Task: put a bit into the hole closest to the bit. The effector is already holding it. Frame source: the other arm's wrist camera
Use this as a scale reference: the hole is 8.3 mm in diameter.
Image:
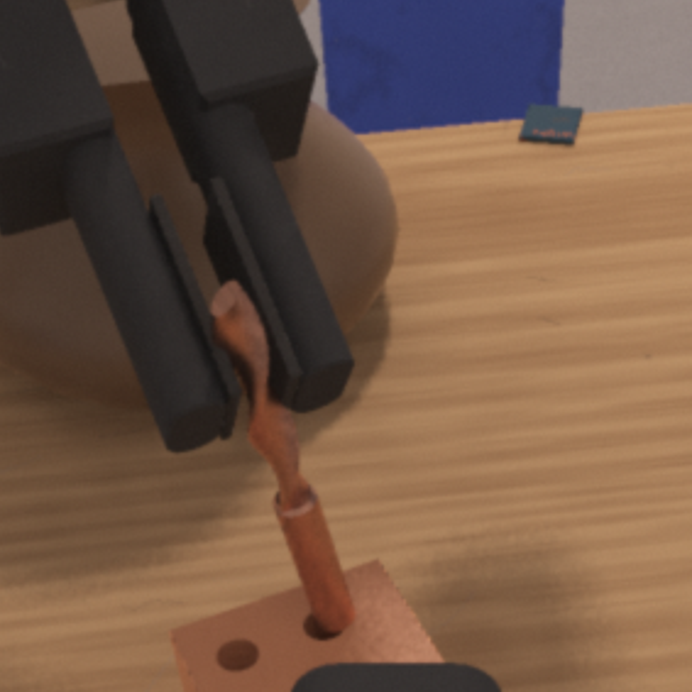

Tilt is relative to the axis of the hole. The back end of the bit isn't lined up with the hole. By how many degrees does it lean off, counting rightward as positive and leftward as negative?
-8.5°
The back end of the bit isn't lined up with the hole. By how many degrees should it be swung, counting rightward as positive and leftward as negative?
+8.5°
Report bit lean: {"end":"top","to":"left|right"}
{"end":"top","to":"left"}
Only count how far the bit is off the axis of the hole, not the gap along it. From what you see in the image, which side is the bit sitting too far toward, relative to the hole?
The right
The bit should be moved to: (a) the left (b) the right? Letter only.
a
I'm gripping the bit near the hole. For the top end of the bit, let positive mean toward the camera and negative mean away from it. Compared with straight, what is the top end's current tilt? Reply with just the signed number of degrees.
3.6
